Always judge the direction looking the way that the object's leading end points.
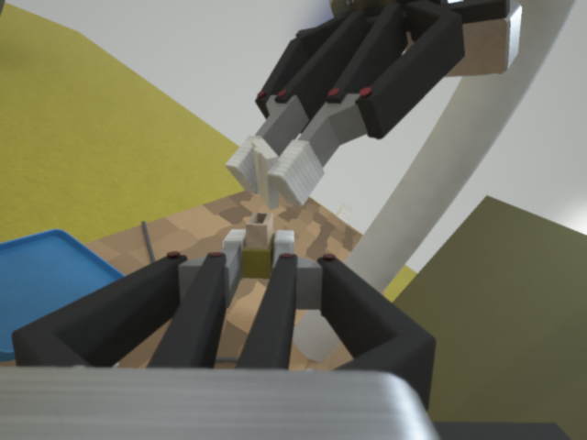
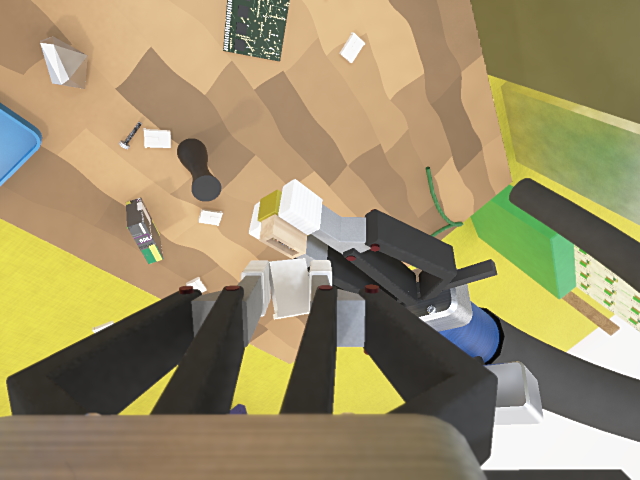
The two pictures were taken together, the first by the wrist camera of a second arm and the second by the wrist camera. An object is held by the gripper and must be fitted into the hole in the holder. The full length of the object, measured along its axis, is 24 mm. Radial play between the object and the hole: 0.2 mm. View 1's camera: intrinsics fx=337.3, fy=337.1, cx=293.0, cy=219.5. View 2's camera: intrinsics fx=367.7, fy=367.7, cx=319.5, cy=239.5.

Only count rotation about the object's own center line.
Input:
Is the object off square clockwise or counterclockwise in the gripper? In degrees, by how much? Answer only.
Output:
25° clockwise

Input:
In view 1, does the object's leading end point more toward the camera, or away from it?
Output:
Away
